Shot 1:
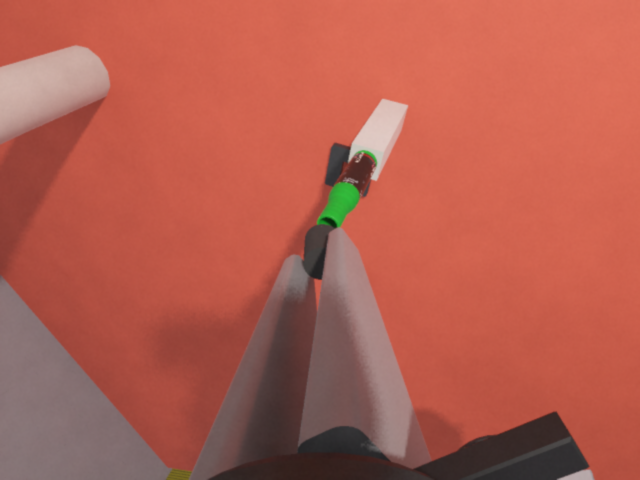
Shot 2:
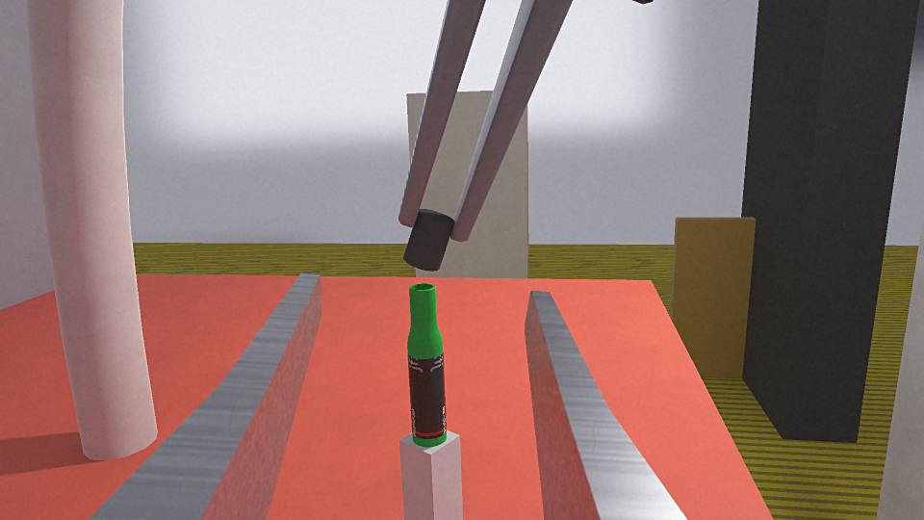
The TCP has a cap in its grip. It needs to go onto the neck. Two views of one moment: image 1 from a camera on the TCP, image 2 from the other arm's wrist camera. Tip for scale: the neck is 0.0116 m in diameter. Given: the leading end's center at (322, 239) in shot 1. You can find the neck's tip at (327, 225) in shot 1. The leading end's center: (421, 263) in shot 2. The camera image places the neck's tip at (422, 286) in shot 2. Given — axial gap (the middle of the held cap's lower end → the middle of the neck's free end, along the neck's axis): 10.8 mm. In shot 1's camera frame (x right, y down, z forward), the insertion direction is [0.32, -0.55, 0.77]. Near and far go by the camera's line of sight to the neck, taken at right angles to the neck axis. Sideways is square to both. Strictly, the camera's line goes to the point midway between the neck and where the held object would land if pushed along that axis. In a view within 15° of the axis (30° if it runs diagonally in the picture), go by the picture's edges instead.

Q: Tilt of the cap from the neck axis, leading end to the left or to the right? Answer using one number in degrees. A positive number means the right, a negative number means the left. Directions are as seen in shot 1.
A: -14
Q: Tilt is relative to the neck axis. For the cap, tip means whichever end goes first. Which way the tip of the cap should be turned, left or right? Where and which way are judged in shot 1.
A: It should be turned to the right.
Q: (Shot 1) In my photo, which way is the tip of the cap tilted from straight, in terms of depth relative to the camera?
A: Away from the camera
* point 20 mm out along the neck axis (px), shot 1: (314, 249)
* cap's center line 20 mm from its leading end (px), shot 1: (322, 261)
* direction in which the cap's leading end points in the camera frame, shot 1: [0.00, -0.47, 0.88]
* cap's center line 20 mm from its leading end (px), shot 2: (435, 220)
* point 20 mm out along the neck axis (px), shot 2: (419, 241)
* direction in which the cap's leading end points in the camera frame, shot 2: [-0.31, 0.91, 0.28]
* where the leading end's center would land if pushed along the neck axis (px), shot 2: (422, 287)
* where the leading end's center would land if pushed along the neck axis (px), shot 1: (329, 227)
